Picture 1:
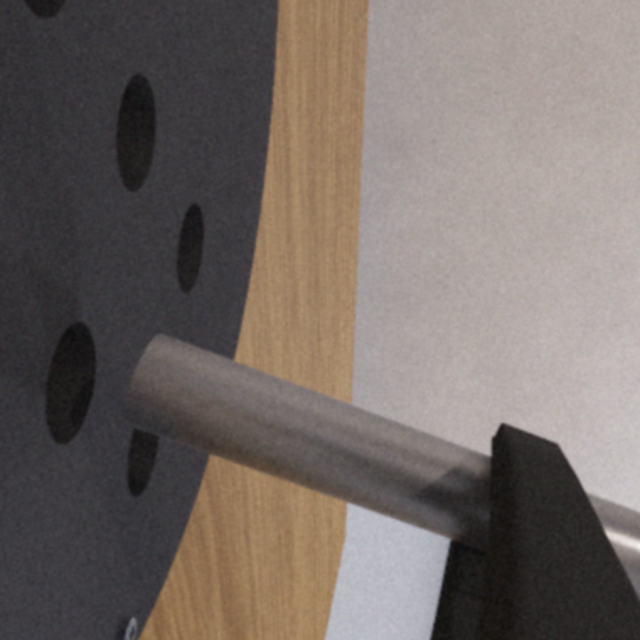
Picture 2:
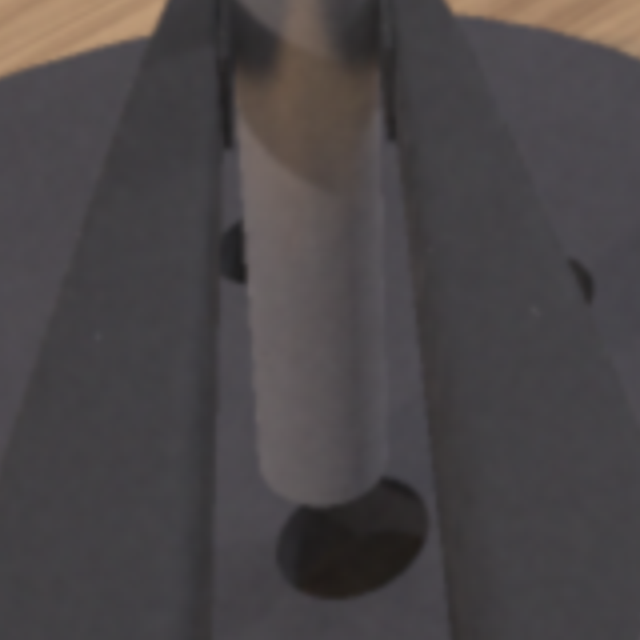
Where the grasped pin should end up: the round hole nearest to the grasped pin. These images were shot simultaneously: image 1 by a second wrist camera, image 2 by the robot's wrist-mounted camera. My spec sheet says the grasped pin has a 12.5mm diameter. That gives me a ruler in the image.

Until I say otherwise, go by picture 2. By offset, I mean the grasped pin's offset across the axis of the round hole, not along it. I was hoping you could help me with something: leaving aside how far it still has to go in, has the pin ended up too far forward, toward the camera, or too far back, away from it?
back

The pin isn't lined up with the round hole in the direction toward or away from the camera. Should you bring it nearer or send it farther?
Nearer

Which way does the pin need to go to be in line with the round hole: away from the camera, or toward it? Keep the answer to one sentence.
It needs to go toward the camera.

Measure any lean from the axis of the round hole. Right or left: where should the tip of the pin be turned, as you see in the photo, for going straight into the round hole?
right

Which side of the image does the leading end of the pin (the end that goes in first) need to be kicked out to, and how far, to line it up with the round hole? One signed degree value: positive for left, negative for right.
-12°

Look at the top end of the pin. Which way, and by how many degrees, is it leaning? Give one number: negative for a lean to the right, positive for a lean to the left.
-12°
